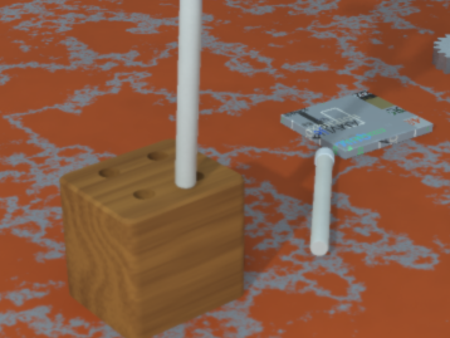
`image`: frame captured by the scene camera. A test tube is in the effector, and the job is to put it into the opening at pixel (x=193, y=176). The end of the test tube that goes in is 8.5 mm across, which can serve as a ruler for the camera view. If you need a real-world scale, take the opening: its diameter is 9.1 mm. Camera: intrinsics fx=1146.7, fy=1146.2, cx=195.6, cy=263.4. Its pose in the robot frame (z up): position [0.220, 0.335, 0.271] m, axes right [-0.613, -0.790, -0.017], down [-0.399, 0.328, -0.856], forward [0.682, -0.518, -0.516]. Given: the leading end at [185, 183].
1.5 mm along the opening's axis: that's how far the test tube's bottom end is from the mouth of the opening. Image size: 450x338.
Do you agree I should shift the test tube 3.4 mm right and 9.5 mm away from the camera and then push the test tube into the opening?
No. Tilt the test tube's top 2.8° left, pivoting on its leading end. Then make that move, and guide it straight in.
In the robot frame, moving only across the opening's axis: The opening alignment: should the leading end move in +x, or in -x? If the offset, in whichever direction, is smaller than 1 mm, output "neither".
+x
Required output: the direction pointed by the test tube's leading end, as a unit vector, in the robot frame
[0.04, 0.03, -1.00]
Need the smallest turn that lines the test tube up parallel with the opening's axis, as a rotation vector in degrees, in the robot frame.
[-2, 3, 0]
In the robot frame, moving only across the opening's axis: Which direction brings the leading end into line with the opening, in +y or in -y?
-y
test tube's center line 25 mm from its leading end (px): [187, 127]
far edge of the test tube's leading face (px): [185, 179]
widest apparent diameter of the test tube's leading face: 19 px
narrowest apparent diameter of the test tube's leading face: 9 px
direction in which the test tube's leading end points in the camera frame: [-0.03, 0.85, 0.53]
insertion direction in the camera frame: [0.02, 0.86, 0.52]
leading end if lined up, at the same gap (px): [193, 173]
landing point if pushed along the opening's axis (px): [185, 187]
